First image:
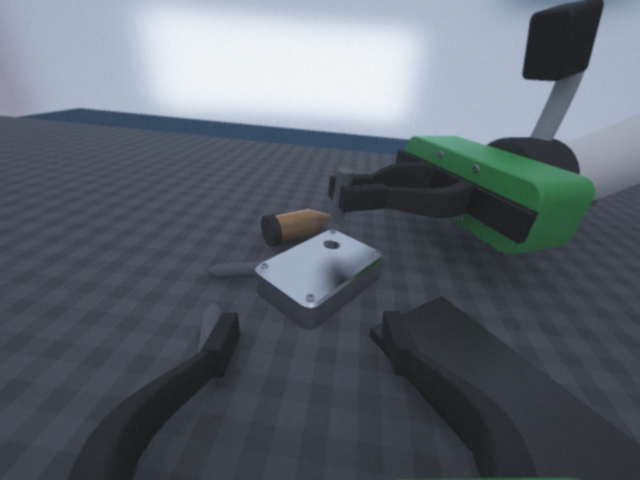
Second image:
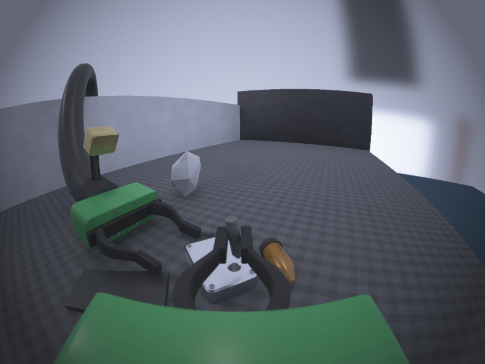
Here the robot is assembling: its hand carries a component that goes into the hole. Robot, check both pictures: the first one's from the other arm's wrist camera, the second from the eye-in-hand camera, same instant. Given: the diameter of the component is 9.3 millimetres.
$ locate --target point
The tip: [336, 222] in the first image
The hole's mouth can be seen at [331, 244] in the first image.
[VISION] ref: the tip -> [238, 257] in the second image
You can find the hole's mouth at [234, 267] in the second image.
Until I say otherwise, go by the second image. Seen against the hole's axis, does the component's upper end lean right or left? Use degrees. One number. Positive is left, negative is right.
7.6
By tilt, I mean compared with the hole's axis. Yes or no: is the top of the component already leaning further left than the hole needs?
yes
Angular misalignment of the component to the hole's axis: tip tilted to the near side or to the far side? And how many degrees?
Near side, 0.3 deg
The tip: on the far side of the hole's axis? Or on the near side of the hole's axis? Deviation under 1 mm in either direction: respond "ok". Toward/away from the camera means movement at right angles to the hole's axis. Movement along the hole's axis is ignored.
Near side
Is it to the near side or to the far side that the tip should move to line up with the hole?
Far side
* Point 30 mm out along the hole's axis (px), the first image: [336, 202]
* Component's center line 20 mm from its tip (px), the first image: [341, 196]
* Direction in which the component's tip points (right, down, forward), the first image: [-0.11, 0.78, 0.61]
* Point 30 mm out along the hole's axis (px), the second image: [233, 239]
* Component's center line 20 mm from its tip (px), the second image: [234, 238]
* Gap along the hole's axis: 13.8 mm
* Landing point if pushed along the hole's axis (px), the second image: [238, 269]
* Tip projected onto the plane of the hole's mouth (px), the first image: [334, 240]
